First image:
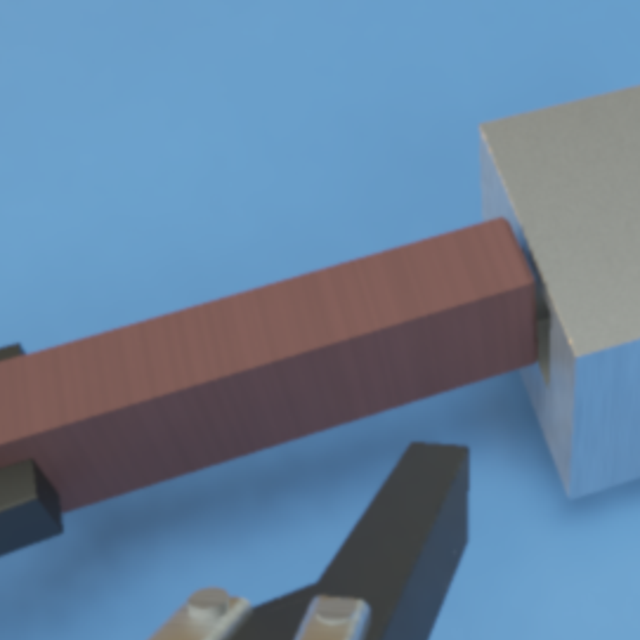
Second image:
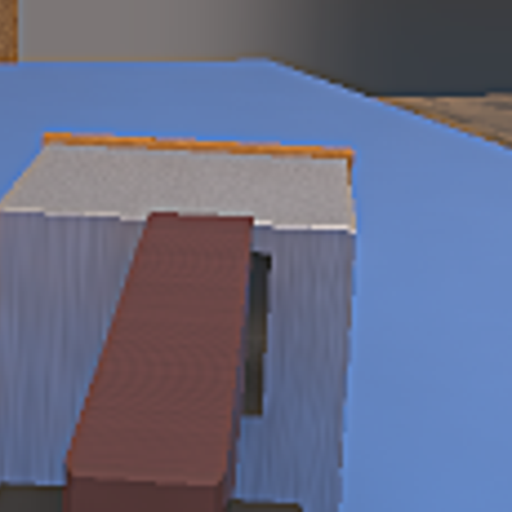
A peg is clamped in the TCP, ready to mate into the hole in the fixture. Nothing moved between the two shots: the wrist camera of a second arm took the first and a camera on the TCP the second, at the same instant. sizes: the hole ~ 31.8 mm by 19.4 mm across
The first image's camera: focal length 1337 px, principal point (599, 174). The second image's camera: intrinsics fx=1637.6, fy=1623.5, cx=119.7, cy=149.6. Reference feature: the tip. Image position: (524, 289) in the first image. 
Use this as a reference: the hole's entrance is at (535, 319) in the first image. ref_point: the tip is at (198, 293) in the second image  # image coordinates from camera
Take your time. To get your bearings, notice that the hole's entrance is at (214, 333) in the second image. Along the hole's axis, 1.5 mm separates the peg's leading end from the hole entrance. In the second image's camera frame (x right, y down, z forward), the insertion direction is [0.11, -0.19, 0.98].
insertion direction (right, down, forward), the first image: [0.94, -0.24, 0.26]
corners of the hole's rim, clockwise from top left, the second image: (165, 247), (271, 253), (262, 418), (158, 410)

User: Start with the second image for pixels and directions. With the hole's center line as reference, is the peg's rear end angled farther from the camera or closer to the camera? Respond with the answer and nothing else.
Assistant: farther

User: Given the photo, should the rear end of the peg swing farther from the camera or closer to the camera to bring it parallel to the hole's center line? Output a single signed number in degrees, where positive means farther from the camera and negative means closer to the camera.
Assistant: -2
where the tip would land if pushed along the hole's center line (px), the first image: (531, 288)
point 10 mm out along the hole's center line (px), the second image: (211, 349)
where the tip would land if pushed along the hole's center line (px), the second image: (198, 291)
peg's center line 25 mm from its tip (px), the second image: (188, 340)
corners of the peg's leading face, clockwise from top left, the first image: (509, 222), (534, 280), (538, 354), (516, 298)

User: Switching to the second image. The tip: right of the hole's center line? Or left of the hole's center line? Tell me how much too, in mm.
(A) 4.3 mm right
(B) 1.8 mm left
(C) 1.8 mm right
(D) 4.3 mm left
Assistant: D
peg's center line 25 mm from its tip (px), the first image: (413, 323)

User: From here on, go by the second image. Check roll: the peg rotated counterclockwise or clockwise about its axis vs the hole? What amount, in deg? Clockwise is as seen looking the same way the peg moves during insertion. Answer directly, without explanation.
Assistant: 0°
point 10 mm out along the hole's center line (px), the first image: (492, 332)

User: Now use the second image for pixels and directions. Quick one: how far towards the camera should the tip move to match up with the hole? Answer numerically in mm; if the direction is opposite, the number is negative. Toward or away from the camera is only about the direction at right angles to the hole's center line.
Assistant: -7.3

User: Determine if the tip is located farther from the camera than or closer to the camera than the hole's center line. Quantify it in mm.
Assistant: 7.3 mm closer
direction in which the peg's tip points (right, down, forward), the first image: [0.94, -0.27, 0.22]
